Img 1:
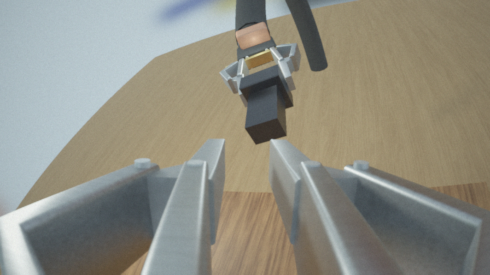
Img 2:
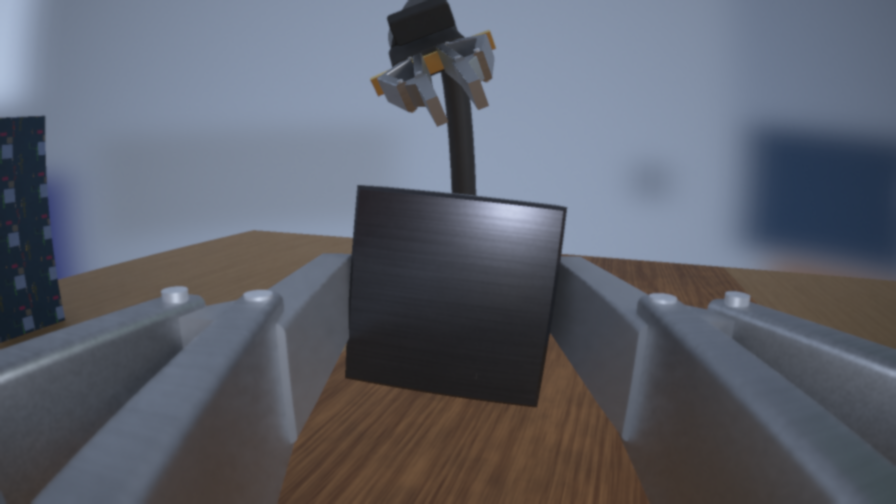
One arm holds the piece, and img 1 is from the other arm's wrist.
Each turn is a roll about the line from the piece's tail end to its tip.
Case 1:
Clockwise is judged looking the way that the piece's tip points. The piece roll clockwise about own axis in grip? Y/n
Yes
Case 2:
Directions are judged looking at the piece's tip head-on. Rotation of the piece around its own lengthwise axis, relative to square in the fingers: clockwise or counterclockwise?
Counterclockwise
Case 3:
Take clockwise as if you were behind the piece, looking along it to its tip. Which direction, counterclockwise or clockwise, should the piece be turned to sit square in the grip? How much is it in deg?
Counterclockwise, 5°
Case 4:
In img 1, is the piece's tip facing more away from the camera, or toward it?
Toward
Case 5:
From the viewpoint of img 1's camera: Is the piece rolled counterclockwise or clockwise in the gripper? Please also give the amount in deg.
Counterclockwise, 5°
